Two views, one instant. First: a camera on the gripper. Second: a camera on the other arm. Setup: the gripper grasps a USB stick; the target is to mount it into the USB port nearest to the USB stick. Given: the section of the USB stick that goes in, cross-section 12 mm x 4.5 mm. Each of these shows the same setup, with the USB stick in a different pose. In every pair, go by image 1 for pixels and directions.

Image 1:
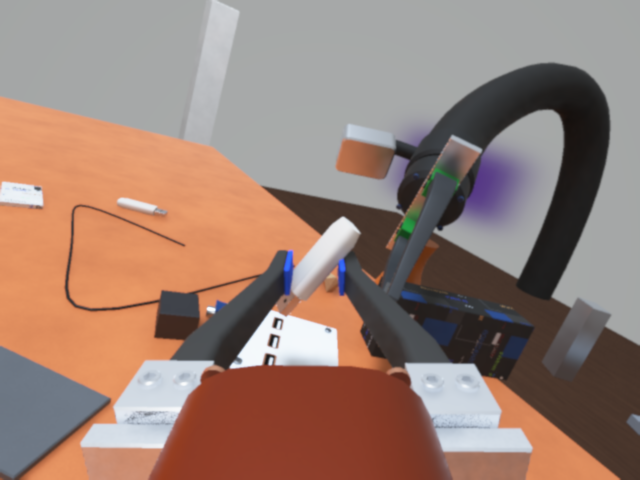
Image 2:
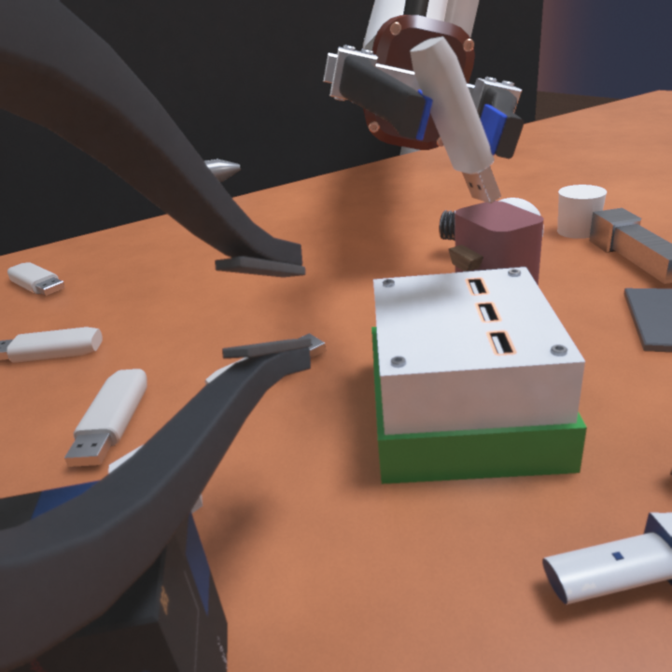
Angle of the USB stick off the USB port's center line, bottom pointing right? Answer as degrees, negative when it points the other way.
-22
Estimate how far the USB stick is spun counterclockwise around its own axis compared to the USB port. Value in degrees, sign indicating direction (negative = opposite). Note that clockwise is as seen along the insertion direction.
21
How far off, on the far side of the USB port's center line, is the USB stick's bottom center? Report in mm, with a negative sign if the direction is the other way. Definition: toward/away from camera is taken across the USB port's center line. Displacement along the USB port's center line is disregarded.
-2.6
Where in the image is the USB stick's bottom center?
(280, 308)

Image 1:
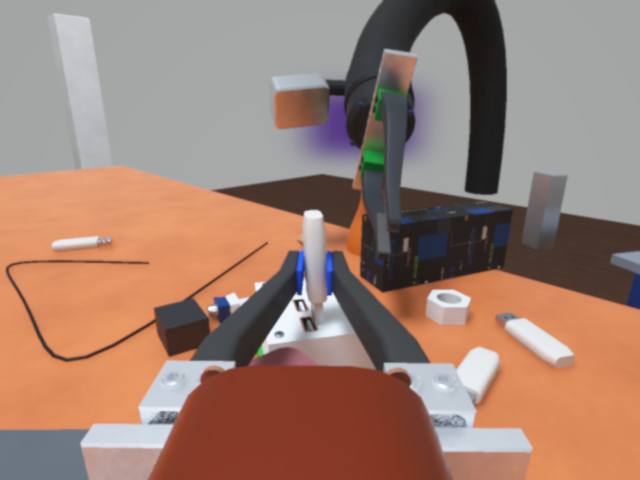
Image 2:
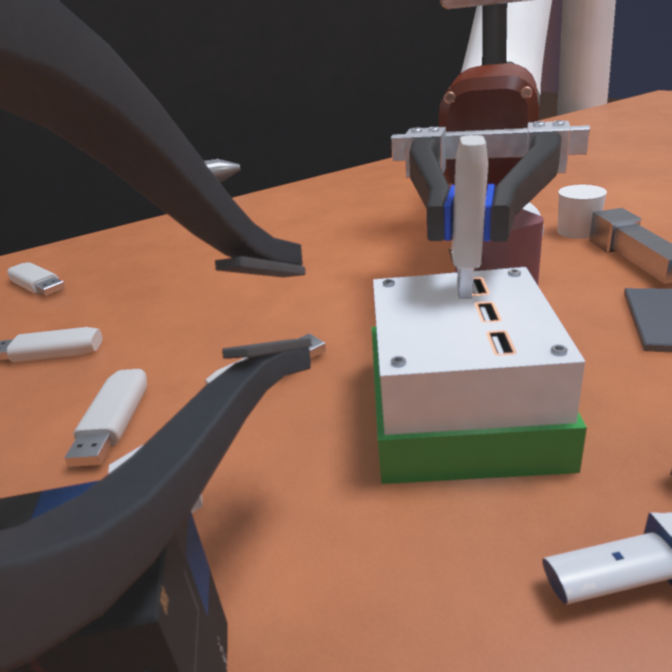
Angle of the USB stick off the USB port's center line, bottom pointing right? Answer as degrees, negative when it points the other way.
2
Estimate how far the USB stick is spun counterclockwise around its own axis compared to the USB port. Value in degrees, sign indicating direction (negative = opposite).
-5
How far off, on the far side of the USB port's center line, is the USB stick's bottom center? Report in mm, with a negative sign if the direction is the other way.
4.6
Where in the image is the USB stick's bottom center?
(317, 318)

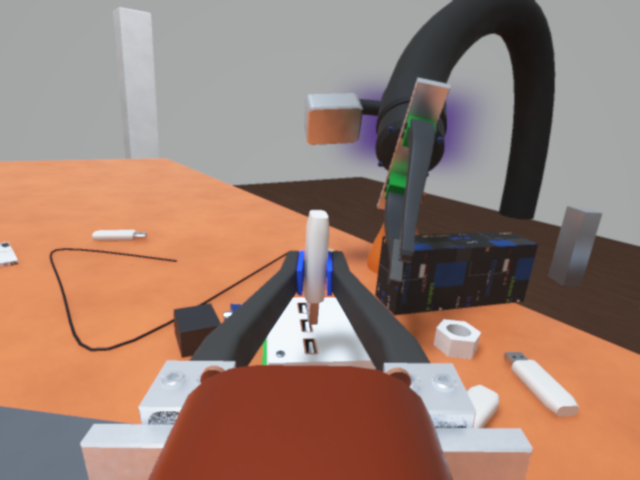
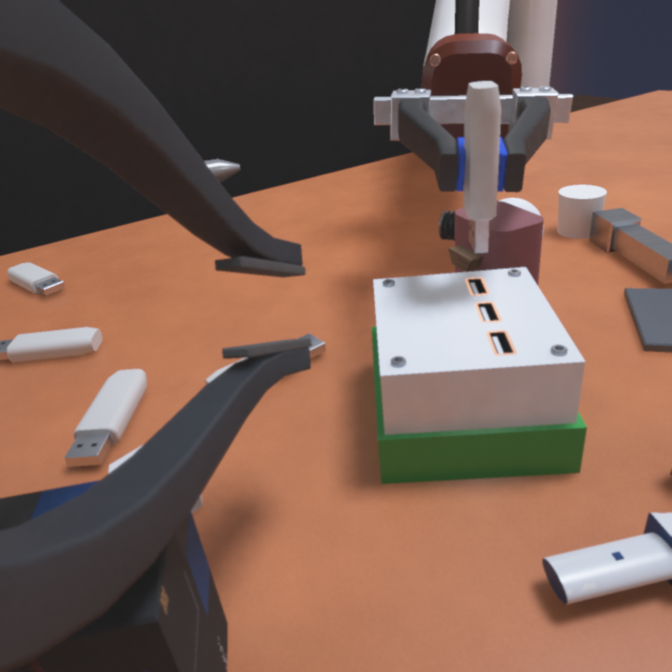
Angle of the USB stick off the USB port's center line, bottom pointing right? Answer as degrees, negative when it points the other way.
0
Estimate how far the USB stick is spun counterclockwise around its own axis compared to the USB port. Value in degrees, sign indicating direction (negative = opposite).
0
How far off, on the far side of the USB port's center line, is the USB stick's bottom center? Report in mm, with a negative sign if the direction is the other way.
0.0
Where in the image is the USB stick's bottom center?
(311, 318)
